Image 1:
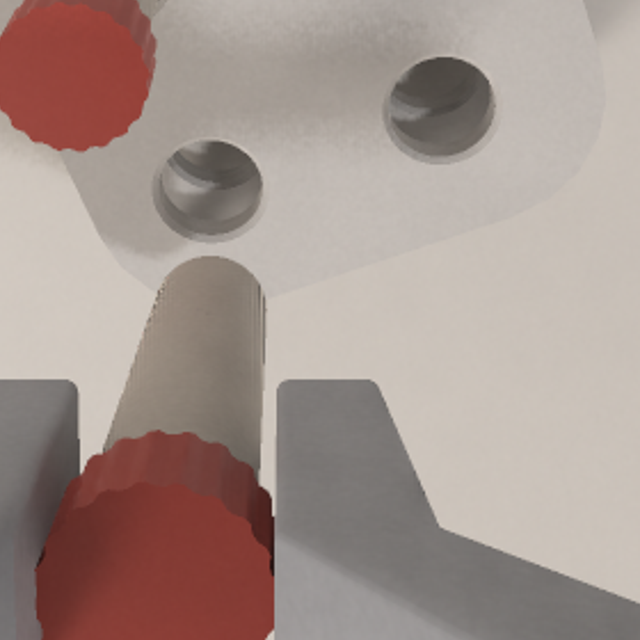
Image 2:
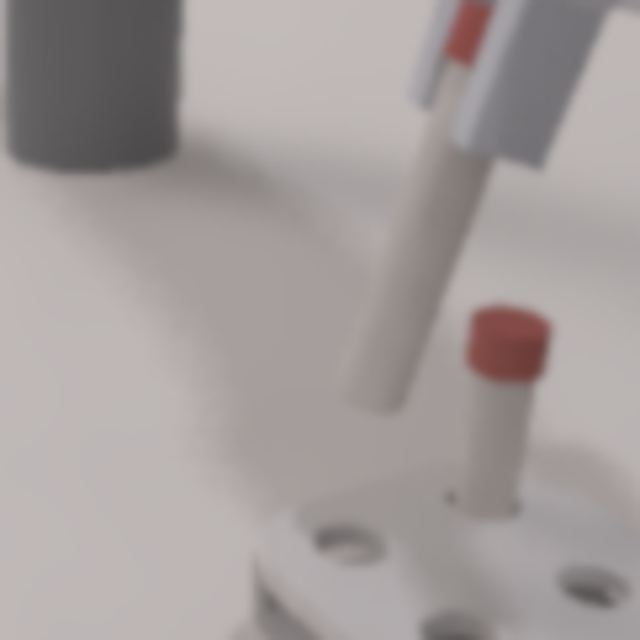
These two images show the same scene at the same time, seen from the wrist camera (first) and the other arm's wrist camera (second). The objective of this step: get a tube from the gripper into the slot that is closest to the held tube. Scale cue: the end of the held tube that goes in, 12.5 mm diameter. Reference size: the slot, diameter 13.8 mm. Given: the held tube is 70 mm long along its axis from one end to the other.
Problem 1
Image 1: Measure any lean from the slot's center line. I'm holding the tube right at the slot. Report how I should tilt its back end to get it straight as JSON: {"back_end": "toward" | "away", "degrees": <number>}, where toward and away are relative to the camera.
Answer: {"back_end": "away", "degrees": 14}

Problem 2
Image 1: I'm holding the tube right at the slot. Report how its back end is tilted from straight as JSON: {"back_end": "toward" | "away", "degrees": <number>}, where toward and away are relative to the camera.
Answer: {"back_end": "toward", "degrees": 14}

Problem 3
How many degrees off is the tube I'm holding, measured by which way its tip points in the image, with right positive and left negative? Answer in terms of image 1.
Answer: 2°

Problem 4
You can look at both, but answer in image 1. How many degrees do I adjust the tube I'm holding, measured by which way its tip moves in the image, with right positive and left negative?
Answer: -2°

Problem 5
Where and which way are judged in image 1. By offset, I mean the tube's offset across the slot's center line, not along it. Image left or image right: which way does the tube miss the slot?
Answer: Image right

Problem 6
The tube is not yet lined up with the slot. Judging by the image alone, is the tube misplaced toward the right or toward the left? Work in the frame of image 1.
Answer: Toward the right

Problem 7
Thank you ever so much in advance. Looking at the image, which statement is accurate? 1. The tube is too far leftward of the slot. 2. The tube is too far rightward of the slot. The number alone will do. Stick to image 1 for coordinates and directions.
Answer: 2
